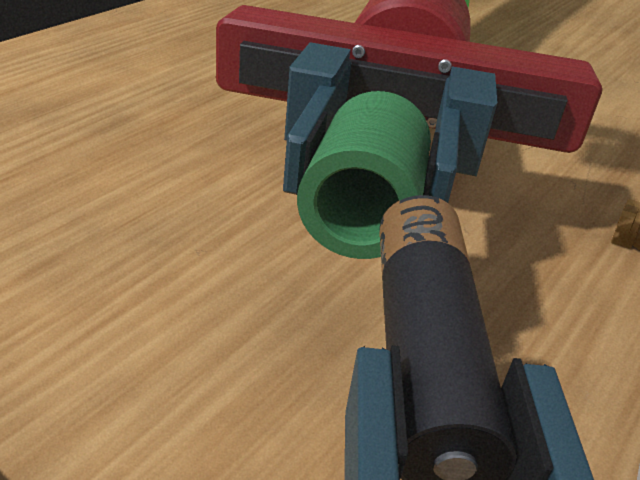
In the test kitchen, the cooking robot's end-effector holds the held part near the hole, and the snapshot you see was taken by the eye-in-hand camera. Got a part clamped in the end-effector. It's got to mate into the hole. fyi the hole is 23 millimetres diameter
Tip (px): (419, 228)
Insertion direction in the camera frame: [0.21, -0.53, 0.82]
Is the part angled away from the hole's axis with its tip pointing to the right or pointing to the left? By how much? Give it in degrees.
Left, 10°
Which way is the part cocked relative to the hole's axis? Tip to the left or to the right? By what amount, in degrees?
Left, 10°
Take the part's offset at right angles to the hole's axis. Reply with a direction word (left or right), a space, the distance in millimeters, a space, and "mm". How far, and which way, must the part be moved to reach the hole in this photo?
left 17 mm
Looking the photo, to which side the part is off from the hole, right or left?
Right
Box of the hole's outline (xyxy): [316, 169, 399, 242]
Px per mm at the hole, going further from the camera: 3.2
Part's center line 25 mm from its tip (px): (428, 290)
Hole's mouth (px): (357, 207)
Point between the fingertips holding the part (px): (444, 385)
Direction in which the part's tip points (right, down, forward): [0.05, -0.58, 0.81]
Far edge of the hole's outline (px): (350, 241)
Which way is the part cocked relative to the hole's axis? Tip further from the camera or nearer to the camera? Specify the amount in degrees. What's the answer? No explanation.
Nearer, 1°
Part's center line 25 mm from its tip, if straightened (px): (410, 284)
